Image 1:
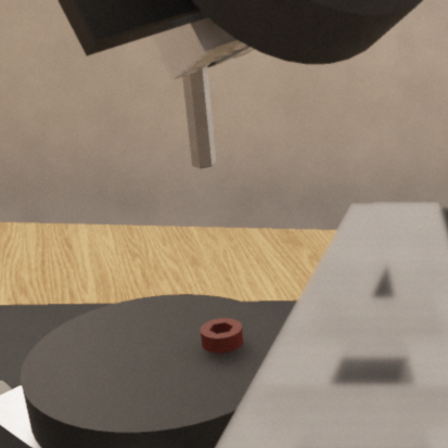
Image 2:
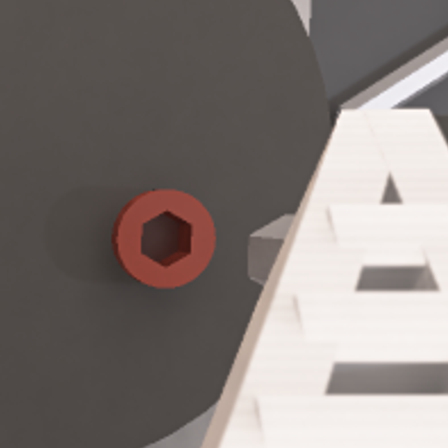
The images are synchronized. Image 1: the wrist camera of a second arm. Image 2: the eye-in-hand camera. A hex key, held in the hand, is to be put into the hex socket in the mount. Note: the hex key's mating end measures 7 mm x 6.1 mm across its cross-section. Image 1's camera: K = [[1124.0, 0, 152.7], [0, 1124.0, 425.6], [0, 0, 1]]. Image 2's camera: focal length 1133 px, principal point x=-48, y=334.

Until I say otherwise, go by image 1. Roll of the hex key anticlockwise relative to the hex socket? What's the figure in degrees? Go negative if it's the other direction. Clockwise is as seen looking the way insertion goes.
0

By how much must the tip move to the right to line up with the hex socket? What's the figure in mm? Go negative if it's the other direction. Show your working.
Tip at x=204, y=164, hex socket at x=221, y=328
Gap along the axis ≈ 52.5 mm
Pushed straight in, it lands at x=220, y=327
Its miss has a component of 0.2 px to the left
Scale that way ≈ 3.25 px/mm
Offset = 0.2 / 3.25 = 0.1 mm
Answer: 0.1

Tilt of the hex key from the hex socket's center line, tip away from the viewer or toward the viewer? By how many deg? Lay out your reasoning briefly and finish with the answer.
If it were straight, the hex key would be seen about 70° from end-on
It's seen about 70° from end-on
Its back end leans 70 - 70 = 0°
Answer: 0°

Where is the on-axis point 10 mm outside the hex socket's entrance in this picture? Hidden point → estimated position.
x=218, y=299

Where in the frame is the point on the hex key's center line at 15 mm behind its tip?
x=198, y=112

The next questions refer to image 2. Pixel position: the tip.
x=282, y=255

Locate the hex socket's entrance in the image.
x=166, y=239

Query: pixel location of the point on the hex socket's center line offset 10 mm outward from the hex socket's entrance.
x=181, y=241

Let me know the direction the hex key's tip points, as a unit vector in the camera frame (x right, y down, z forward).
[0.00, -0.11, 0.99]

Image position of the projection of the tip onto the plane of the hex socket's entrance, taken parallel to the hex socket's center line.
x=167, y=237
